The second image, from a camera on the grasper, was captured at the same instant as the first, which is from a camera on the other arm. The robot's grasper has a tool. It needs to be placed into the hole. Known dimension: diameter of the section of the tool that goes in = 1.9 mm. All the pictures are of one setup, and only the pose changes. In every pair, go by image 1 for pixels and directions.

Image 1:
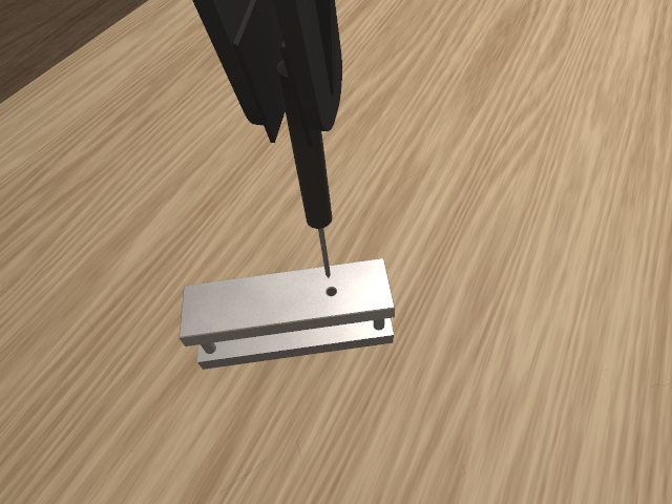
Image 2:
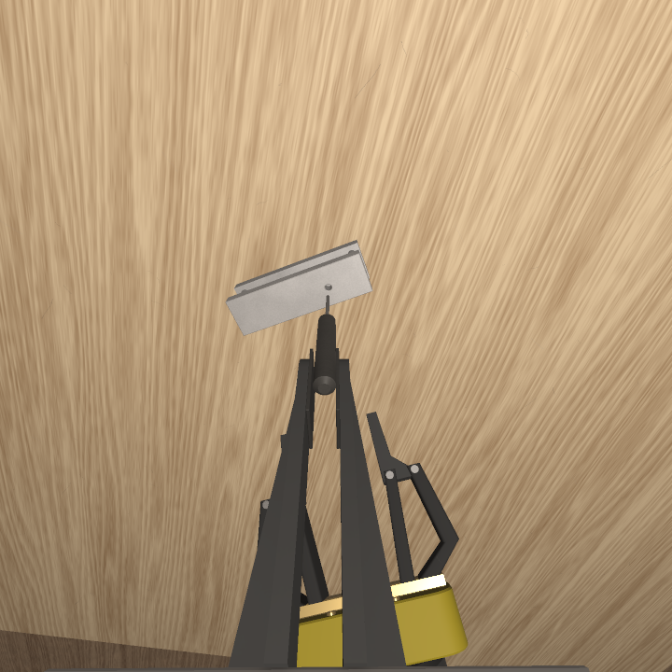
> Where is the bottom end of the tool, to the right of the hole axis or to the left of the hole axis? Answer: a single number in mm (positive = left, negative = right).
0.2

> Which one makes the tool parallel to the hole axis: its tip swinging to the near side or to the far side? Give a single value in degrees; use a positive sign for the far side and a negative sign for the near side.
0

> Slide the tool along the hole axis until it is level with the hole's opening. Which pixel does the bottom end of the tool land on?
[330, 292]

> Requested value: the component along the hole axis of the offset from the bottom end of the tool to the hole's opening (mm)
10.4

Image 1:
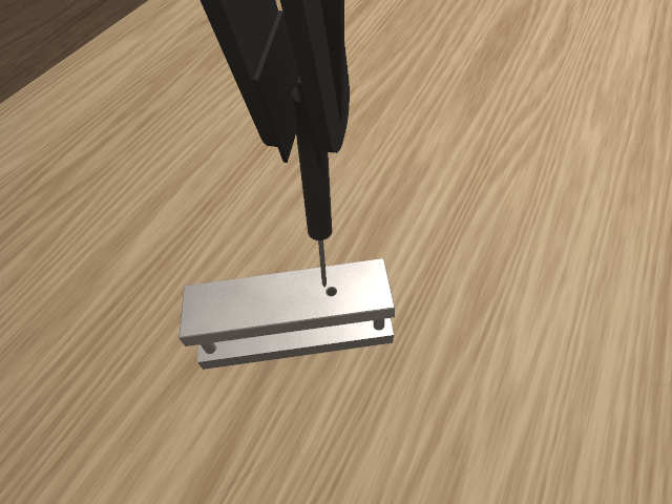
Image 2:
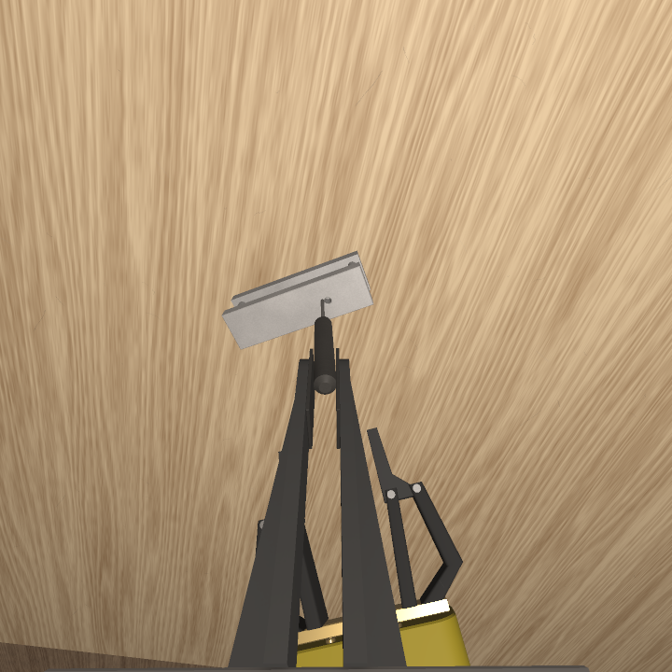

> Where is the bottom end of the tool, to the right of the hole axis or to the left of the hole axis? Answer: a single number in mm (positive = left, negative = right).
2.4

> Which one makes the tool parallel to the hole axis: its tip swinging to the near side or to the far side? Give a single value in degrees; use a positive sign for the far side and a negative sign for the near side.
1

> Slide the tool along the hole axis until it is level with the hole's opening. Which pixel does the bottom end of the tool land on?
[324, 287]

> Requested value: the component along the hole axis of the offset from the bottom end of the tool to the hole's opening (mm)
0.2

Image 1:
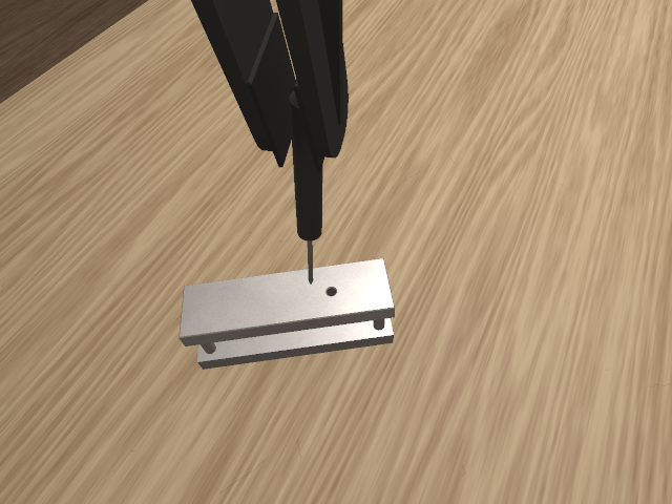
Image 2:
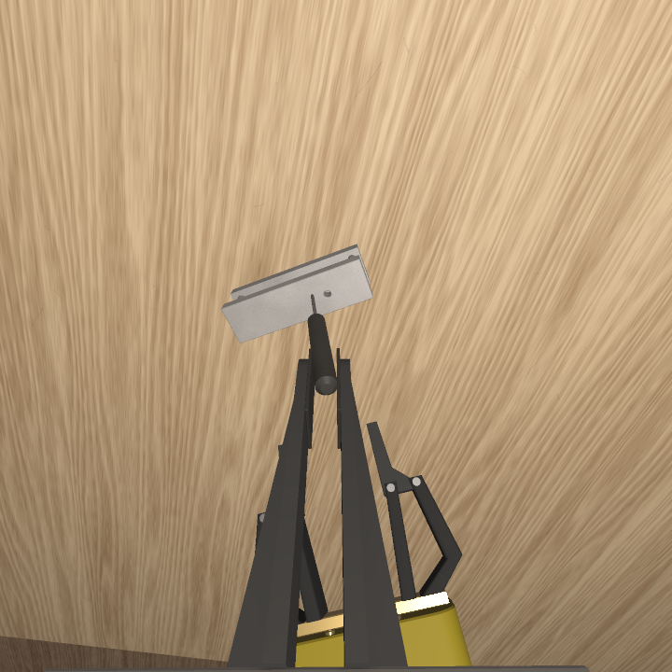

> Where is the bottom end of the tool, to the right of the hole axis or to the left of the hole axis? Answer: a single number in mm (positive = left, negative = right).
7.6

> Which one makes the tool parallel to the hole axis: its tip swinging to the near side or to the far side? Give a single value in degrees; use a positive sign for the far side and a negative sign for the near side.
-3

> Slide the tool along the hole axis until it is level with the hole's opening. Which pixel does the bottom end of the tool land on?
[311, 286]

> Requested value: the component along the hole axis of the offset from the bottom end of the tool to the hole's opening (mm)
1.6

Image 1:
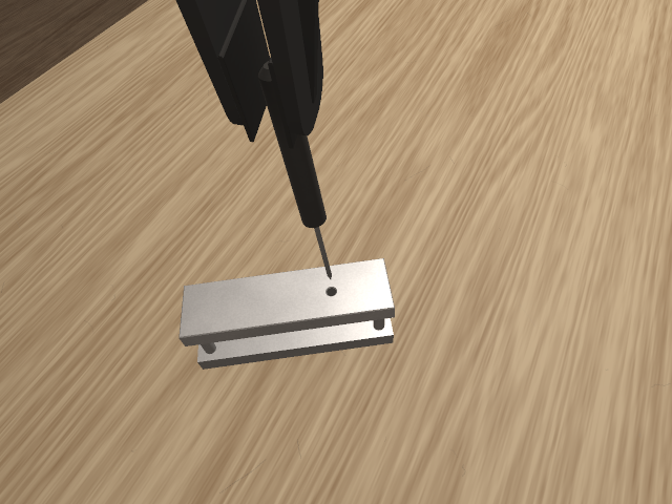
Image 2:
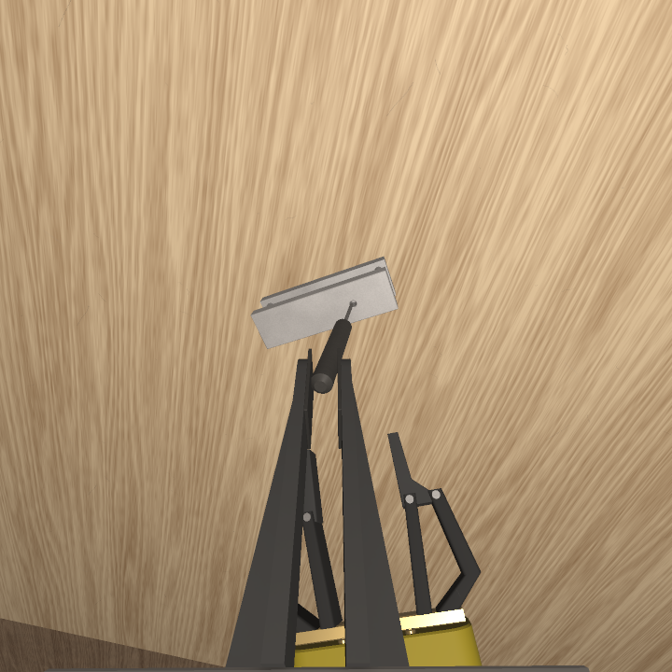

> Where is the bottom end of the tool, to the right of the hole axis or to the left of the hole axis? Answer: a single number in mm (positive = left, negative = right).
-0.5

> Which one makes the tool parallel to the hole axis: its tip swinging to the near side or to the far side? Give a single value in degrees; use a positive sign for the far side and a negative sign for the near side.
4

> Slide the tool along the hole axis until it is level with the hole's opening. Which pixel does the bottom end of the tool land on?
[331, 286]

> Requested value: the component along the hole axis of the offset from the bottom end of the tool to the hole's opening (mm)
5.1

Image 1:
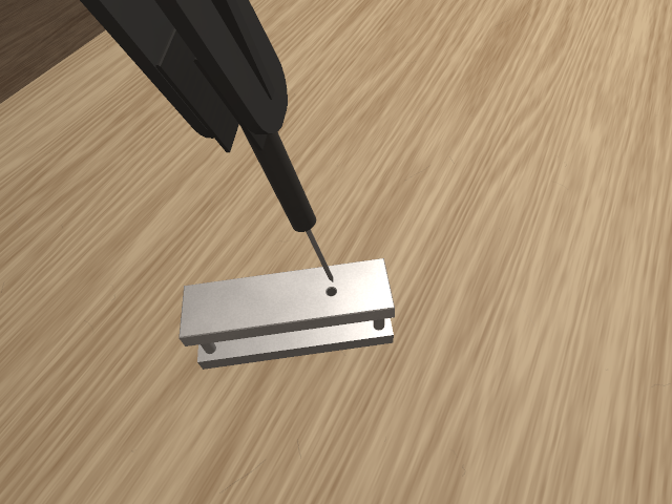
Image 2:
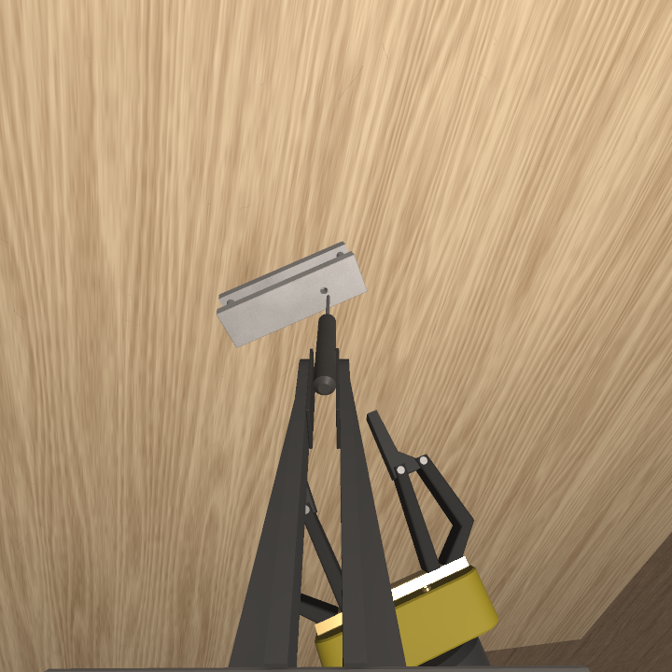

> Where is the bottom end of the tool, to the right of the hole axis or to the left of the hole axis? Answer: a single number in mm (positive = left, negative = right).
-1.2

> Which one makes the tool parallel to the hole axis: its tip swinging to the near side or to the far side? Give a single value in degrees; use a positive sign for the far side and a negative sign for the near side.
4

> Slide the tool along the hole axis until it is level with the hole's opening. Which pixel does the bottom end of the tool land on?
[334, 291]

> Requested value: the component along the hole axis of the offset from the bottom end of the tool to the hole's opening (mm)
7.0
